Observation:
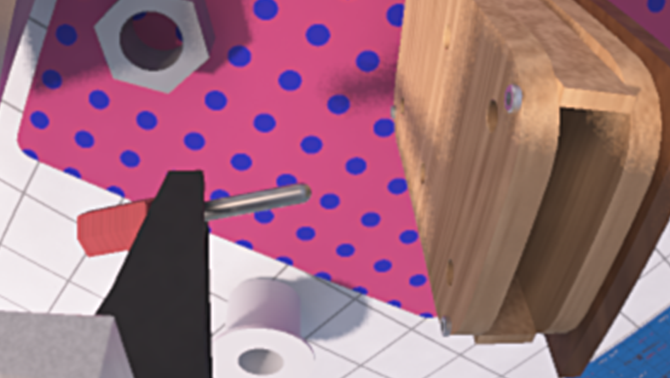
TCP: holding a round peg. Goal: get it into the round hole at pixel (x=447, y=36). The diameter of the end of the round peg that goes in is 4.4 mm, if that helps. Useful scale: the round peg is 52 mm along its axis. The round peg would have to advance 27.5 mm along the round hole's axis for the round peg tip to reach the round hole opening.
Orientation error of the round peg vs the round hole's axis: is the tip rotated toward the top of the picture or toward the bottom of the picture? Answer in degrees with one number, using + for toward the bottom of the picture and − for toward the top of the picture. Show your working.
Tip at [311, 191]
50 mm back along its center line: [95, 232]
If it were straight, that would be at [79, 183]
The difference has a component of 52.2 px toward the bottom of the picture
At about 4.42 px/mm, that's 52.2 / 4.42 = 11.8 mm
Its back end leans asin(11.8 / 50) = 14° that way, so its tip points toward the top of the picture
Answer: -14
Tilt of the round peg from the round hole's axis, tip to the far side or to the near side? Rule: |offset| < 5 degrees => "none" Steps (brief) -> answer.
If it were straight, the round peg would be seen about 88° from end-on
It's seen about 95° from end-on
Its back end leans 95 - 88 = 7° to the far side, so its tip points to the near side
Answer: near side
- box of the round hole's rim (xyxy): [443, 24, 450, 48]
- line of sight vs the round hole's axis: 75 degrees
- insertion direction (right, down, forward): [1.00, 0.03, -0.02]
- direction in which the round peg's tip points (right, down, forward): [0.97, -0.18, -0.15]
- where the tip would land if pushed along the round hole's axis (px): [440, 195]
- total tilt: 15 degrees
